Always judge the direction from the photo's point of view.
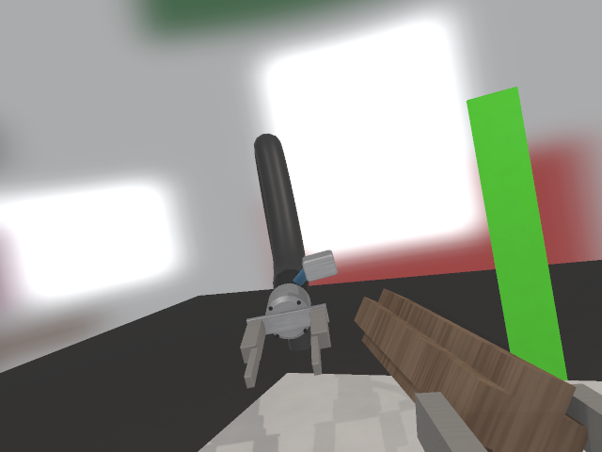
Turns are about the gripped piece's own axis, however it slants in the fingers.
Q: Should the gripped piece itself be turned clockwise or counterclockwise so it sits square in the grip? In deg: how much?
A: 27° counterclockwise
